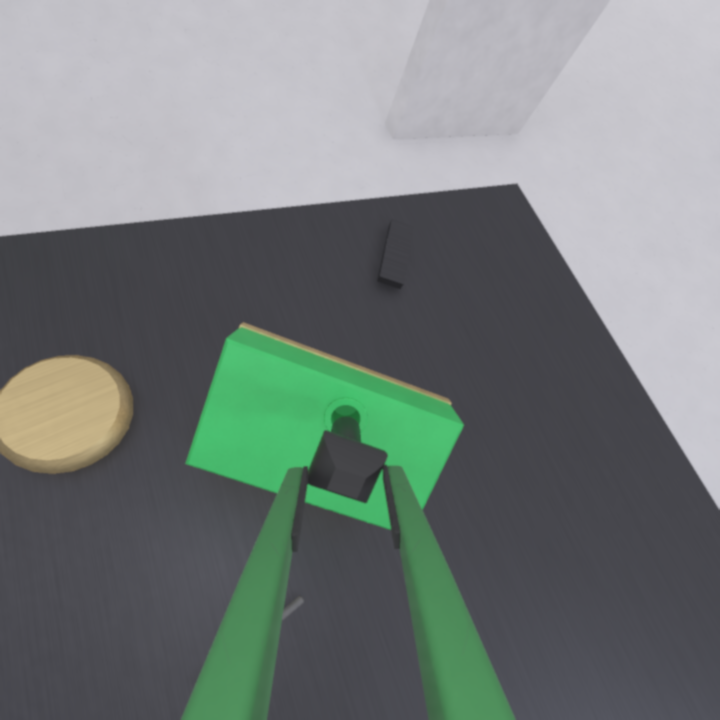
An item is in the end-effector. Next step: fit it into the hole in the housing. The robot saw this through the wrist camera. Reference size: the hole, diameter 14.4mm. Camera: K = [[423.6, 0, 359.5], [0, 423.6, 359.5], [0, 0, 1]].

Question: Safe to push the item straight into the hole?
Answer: Yes. It's lined up and straight, so guide it straight in.
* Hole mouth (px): (345, 418)
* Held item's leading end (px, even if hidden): (345, 429)
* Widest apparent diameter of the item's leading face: 27 px
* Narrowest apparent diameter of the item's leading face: 25 px
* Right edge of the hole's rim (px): (360, 418)
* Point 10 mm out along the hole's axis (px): (345, 427)
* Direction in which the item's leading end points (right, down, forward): [-0.04, -0.26, 0.97]
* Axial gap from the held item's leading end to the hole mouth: 11.4 mm
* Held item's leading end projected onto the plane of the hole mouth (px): (345, 419)
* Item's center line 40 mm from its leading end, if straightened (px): (346, 474)
